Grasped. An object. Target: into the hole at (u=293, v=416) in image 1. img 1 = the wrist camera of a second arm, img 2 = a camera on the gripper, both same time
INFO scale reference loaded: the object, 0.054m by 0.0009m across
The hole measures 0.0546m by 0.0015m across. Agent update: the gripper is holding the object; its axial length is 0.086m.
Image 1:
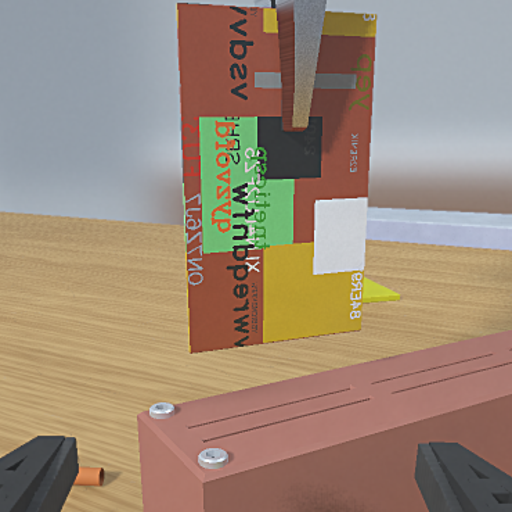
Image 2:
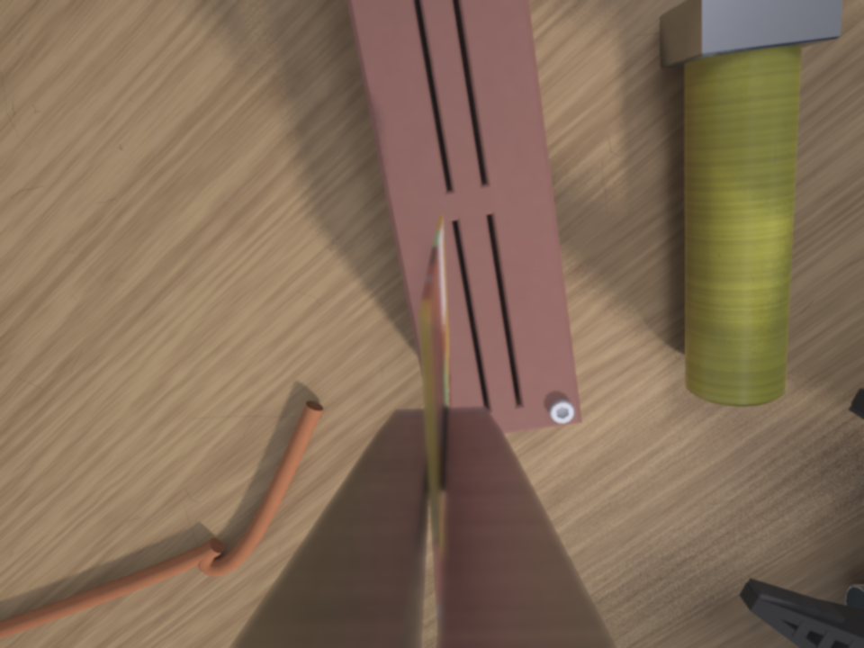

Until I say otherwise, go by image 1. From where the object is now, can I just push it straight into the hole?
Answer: Not yet. Turn the object 7° counterclockwise, as seen from its back end. Move the object 4 mm right and 15 mm closer to the camera. Then guide it straight in.
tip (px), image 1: (279, 341)
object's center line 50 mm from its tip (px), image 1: (280, 160)
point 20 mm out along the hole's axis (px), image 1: (294, 347)
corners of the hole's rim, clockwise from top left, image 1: (205, 437), (367, 396), (370, 398), (208, 440)
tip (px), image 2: (446, 324)
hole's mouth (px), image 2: (504, 314)
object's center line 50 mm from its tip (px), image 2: (442, 409)
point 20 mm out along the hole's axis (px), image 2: (511, 337)
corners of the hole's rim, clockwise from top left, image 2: (486, 218), (492, 217), (521, 403), (516, 403)
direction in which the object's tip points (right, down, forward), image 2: [0.04, -0.29, 0.96]
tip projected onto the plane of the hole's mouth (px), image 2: (447, 307)
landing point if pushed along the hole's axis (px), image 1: (278, 395)
